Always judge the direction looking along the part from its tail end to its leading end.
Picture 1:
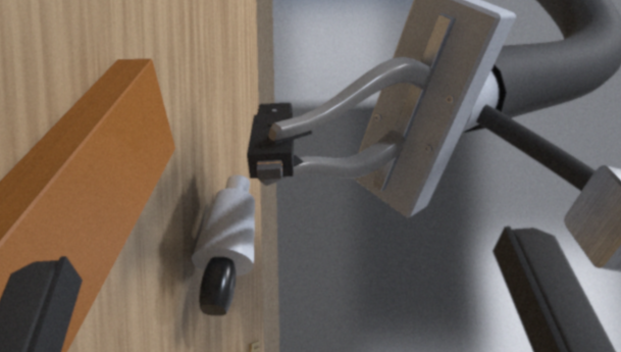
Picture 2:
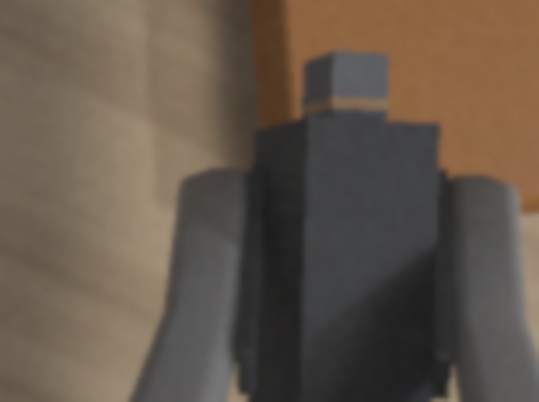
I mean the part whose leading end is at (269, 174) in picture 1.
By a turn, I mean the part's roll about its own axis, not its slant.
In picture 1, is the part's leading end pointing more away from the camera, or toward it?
Toward

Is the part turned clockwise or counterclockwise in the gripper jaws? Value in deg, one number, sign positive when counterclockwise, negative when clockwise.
-17

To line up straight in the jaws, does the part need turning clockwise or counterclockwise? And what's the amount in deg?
Counterclockwise, 17 degrees
